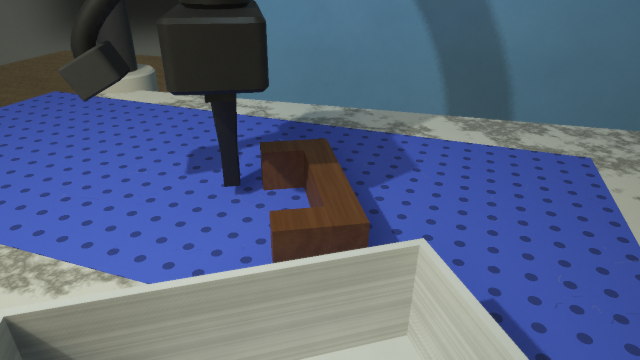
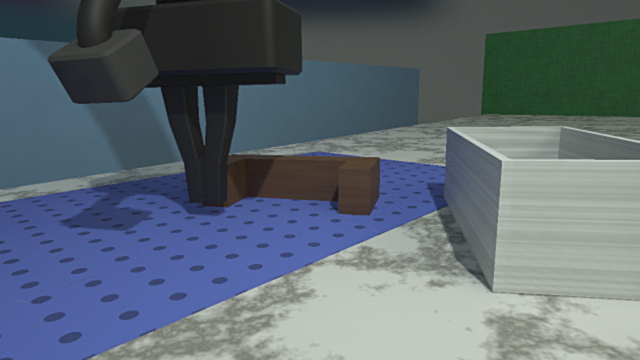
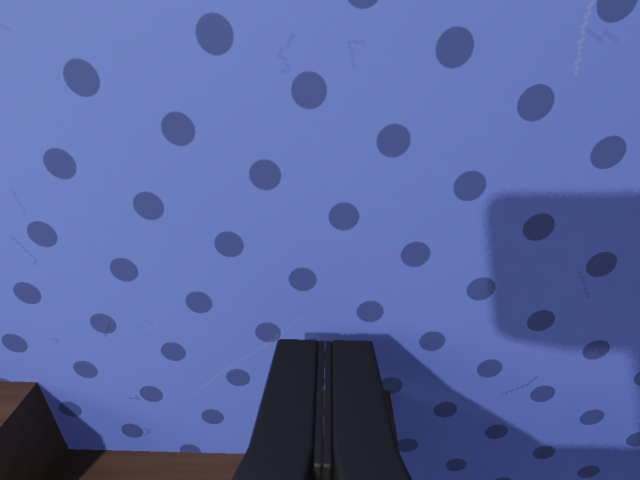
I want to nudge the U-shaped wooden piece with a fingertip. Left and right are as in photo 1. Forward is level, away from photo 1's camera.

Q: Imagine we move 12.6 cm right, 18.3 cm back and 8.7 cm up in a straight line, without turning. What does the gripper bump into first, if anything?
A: Nothing
